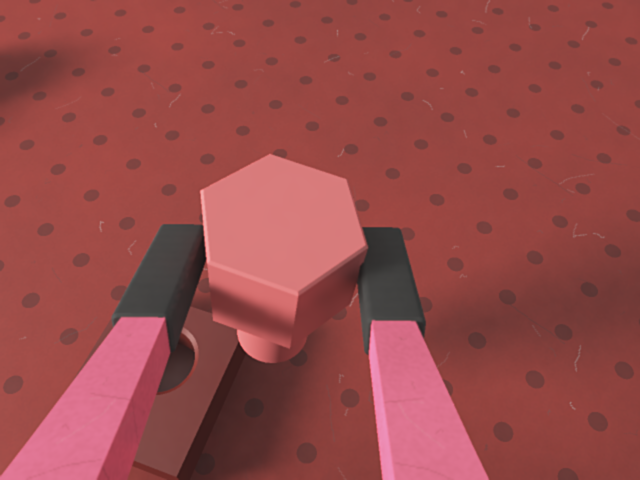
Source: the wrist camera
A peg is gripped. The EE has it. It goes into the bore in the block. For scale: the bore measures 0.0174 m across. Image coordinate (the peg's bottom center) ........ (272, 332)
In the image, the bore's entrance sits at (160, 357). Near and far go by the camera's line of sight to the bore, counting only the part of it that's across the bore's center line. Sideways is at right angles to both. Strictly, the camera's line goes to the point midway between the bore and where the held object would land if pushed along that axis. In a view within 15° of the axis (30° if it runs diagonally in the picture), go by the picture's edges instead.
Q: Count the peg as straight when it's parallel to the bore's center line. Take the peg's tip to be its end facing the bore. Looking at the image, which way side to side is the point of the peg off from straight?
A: Left

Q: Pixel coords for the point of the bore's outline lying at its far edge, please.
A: (151, 329)

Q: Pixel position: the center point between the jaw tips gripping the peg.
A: (281, 241)

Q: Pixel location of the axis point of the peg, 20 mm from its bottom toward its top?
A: (276, 291)

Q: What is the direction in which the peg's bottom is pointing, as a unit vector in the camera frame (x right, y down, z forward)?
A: [-0.11, 0.58, 0.81]

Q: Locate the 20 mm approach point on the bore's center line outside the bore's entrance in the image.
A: (140, 324)

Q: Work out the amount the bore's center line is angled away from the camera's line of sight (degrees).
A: 26

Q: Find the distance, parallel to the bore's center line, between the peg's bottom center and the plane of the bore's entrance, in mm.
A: 9.8 mm

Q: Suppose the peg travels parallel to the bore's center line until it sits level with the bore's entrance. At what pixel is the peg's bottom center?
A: (274, 348)

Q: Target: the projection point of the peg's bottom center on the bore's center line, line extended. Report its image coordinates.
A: (151, 342)
